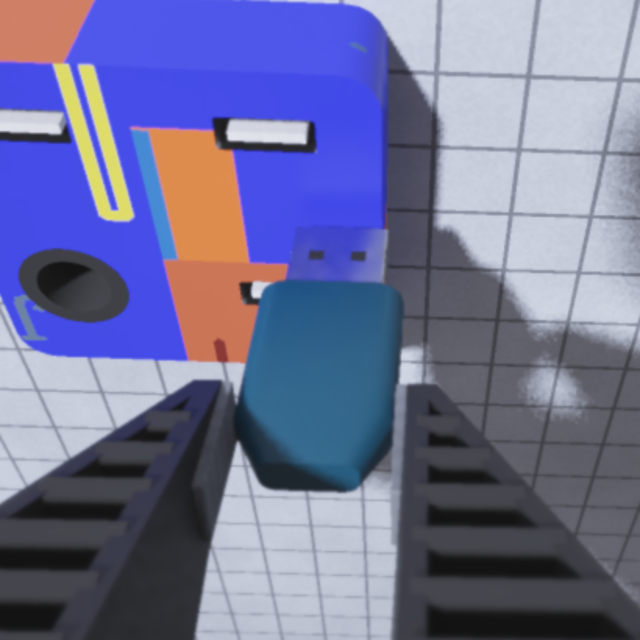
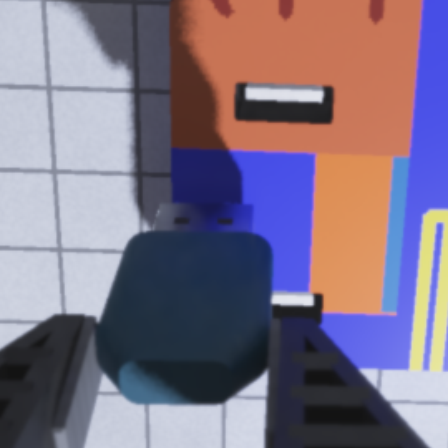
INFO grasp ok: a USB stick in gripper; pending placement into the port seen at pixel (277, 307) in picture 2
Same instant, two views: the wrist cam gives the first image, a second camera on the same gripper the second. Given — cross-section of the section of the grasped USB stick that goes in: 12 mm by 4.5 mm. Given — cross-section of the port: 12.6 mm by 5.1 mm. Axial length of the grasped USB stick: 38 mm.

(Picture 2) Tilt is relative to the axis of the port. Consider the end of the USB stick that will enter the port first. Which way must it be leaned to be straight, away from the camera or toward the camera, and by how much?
Away from the camera, 3.1°
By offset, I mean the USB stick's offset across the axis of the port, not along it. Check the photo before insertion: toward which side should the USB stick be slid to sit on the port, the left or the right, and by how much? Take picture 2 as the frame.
The right, 11 mm
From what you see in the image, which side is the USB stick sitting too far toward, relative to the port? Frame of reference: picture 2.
The left
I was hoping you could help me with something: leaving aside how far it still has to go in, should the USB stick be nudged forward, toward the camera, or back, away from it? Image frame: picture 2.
back
